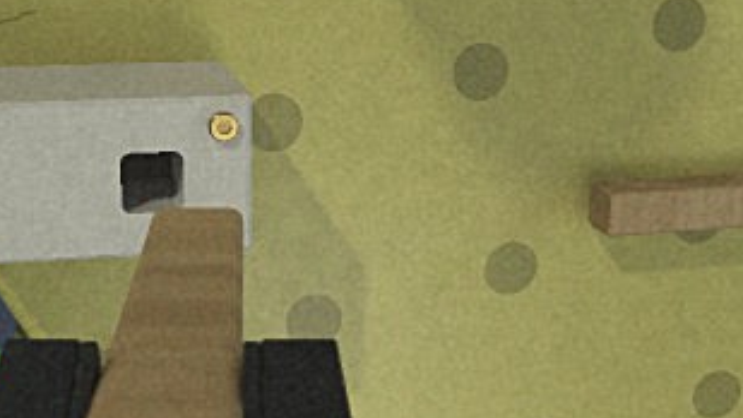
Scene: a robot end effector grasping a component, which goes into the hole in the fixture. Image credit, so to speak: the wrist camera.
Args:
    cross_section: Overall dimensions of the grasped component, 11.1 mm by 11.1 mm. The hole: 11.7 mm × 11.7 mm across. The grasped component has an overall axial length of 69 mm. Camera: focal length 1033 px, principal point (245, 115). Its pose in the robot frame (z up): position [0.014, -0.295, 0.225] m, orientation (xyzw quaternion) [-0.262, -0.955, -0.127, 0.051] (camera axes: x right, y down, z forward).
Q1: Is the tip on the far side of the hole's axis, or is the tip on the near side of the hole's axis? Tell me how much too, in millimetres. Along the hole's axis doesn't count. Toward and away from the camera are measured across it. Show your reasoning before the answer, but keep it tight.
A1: Tip at (198, 250), hole at (152, 182)
Gap along the axis ≈ 66.3 mm
Pushed straight in, it lands at (155, 127)
Its miss has a component of 51.6 px to the near side
Scale that way ≈ 5.2 px/mm
Offset = 51.6 / 5.2 = 9.9 mm
Answer: 9.9 mm to the near side
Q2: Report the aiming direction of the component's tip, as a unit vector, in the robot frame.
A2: [-0.12, 0.12, -0.99]
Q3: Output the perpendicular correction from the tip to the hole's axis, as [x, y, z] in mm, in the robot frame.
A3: [5.8, 8.8, 0.0]
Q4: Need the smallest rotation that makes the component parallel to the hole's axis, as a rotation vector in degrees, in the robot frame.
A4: [-7, -7, 0]
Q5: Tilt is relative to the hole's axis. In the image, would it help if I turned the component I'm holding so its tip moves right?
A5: No
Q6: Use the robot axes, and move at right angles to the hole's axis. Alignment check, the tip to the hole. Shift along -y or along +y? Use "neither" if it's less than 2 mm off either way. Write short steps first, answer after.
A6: Move right ≈ -3.5 mm, along [-0.97, 0.25, 0.00]
Move to the far side ≈ 9.9 mm, along [0.25, 0.97, 0.00]
y: -3.5 × 0.25 + 9.9 × 0.97 = 8.7 mm
Answer: +y
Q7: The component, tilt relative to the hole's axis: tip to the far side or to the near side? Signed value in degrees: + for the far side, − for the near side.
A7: 5
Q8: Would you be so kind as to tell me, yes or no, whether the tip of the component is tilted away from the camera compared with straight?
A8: Yes
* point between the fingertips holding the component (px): (173, 383)
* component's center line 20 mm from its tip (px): (189, 309)
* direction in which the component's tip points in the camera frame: [0.00, -0.17, 0.98]
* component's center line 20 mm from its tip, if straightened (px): (221, 316)
